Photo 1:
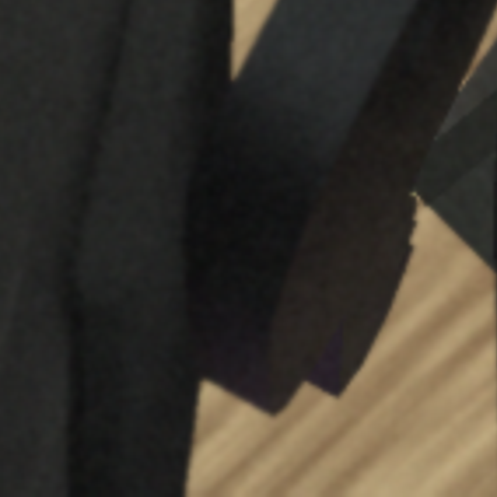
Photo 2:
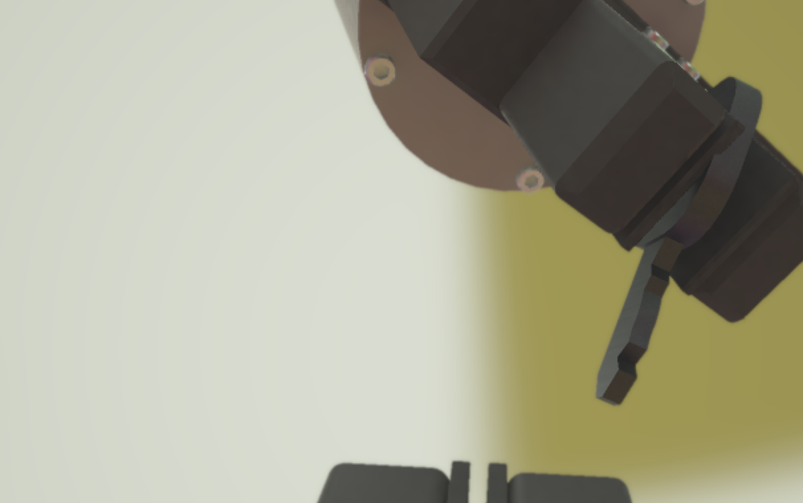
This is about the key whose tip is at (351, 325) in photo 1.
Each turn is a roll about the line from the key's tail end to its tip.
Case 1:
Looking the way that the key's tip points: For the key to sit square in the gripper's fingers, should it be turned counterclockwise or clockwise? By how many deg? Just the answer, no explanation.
24° counterclockwise

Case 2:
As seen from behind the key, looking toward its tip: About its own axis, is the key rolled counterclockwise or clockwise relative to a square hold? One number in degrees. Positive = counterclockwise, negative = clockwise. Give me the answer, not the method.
-24

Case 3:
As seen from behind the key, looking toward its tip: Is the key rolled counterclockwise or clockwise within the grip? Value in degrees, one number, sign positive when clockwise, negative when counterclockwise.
24
